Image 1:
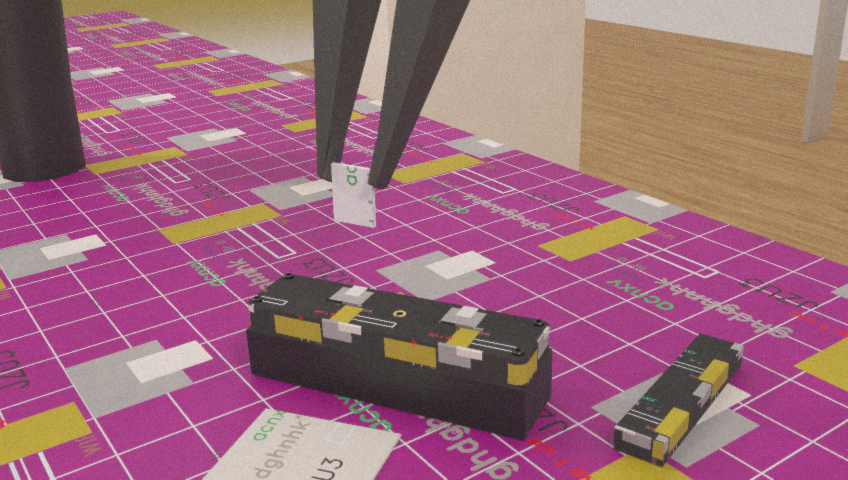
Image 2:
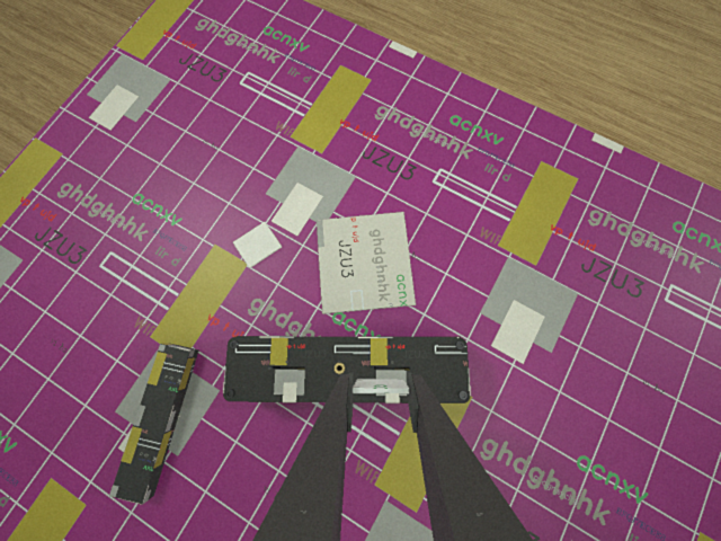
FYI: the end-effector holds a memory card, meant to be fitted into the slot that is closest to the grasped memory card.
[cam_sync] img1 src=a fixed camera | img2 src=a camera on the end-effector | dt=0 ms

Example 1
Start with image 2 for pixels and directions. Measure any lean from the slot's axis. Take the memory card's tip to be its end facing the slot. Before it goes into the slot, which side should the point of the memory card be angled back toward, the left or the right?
It should be angled back toward the left.

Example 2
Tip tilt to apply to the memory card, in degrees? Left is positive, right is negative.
+2°

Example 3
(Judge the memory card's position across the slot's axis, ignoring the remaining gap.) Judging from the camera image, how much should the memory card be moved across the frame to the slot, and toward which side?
10.0 mm toward the right

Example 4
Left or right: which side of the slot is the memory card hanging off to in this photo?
left

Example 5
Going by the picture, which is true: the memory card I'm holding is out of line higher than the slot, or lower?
lower
